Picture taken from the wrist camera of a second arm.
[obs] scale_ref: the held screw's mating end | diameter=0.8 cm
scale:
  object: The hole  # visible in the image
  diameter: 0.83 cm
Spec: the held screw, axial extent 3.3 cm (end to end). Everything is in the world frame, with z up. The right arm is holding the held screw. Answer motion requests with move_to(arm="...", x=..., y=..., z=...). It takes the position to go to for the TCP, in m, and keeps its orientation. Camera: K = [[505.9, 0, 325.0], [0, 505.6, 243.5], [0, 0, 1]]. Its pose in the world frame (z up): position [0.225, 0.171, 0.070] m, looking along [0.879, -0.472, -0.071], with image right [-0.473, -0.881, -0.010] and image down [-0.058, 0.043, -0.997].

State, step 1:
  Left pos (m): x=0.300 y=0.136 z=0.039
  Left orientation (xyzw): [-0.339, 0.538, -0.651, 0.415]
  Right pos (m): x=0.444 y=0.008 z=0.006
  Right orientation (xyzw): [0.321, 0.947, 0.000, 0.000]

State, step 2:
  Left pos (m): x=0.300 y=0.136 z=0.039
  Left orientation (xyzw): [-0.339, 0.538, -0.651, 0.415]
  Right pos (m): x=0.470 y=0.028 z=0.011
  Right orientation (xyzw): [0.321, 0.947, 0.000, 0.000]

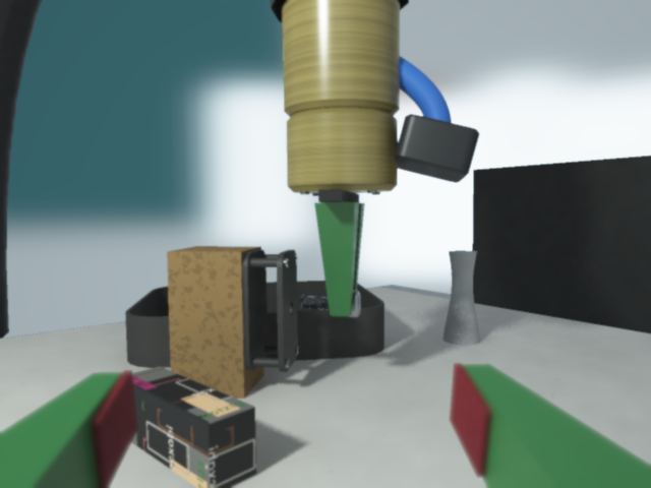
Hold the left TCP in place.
move_to(arm="left", x=0.300, y=0.136, z=0.039)
